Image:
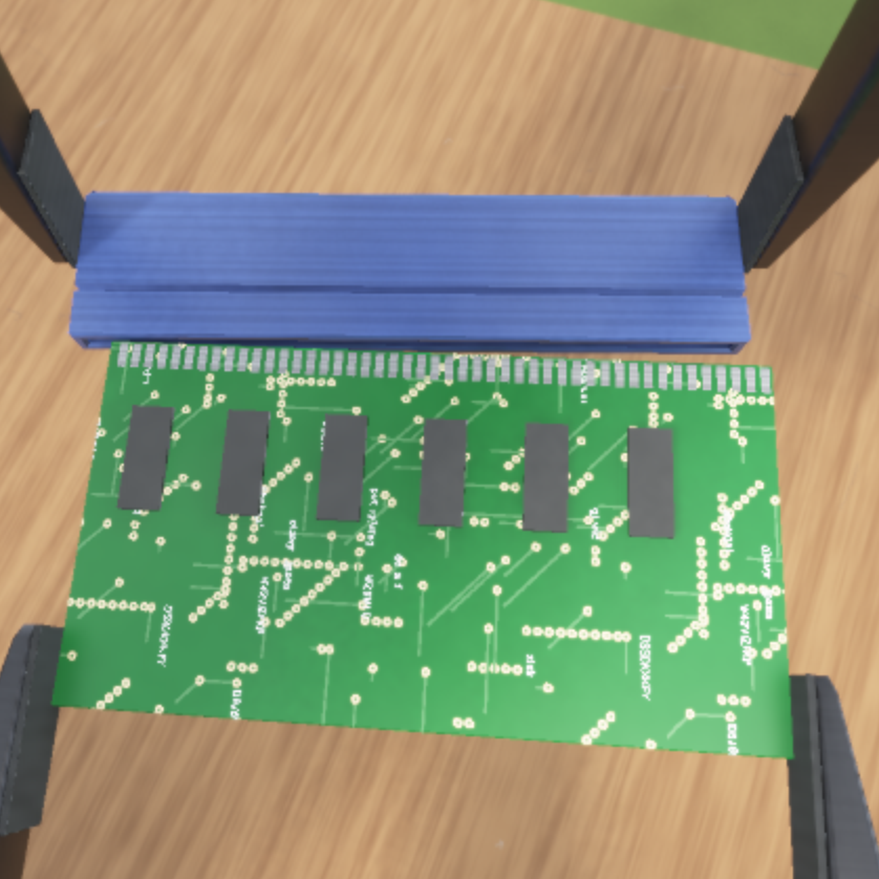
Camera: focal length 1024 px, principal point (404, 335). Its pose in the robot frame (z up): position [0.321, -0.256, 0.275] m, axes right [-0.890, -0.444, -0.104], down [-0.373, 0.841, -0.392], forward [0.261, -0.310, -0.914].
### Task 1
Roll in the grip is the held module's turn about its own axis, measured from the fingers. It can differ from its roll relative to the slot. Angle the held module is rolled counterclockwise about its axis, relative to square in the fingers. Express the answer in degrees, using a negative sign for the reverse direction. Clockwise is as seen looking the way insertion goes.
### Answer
0
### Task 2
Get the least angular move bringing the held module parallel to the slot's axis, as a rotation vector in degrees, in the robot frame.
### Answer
[0, 0, 3]
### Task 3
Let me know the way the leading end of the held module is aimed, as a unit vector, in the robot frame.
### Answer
[0.38, -0.92, 0.06]
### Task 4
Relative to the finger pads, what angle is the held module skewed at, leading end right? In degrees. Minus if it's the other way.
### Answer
0
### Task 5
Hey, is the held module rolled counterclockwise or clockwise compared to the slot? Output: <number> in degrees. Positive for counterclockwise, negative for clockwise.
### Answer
+4
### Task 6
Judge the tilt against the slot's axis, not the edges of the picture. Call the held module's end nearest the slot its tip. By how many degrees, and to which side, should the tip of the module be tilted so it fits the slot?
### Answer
3° to the left
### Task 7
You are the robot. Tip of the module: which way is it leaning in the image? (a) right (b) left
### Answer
a
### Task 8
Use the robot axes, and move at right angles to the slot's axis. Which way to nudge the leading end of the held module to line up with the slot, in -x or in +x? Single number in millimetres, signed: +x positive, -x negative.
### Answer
+3.6
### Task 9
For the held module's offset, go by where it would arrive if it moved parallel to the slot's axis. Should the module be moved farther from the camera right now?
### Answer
Yes
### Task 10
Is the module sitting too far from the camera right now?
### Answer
No
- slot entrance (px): (409, 345)
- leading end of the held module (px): (432, 354)
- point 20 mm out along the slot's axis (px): (408, 478)
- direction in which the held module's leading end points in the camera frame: [0.06, -0.94, 0.33]
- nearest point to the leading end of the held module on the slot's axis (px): (409, 363)
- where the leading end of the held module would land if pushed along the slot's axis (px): (432, 336)
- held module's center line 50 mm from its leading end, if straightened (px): (432, 724)
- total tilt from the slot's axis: 3°
